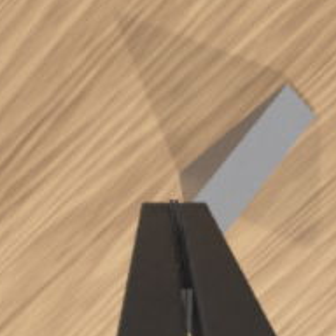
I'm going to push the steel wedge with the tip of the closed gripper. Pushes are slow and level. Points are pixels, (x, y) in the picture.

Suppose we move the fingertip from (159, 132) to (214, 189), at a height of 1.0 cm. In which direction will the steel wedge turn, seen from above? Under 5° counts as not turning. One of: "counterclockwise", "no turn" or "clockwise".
counterclockwise
